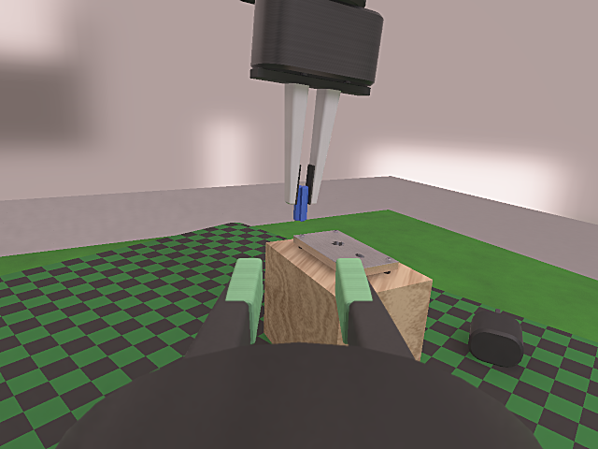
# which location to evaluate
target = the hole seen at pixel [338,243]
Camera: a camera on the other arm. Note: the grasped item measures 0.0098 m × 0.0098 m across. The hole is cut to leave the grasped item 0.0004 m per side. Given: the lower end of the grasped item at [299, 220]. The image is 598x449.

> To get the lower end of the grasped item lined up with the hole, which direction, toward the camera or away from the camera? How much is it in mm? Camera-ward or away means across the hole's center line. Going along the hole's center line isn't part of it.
Can't tell exactly from this view: somewhere between 19.0 mm away and 30.0 mm away. A closer look or another angle would help.
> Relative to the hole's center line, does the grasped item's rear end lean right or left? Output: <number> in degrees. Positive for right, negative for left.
0
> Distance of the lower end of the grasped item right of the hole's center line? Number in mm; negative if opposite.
-31.7
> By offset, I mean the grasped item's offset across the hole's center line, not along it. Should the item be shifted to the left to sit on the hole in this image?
No
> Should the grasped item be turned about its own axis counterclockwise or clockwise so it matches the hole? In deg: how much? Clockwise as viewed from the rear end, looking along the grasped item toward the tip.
Unclear from this view: somewhere between 8° clockwise and 29° counterclockwise. A closer look or another angle would help.
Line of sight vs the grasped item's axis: 74°
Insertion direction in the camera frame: [-0.05, 0.96, 0.29]
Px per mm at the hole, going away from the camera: 0.4
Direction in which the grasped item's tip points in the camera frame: [-0.05, 0.96, 0.29]
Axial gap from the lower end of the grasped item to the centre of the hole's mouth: 24.2 mm
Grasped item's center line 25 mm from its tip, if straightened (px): [301, 188]
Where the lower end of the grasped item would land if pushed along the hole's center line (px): [298, 249]
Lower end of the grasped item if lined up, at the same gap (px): [340, 215]
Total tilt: 0°
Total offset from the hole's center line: 38.0 mm
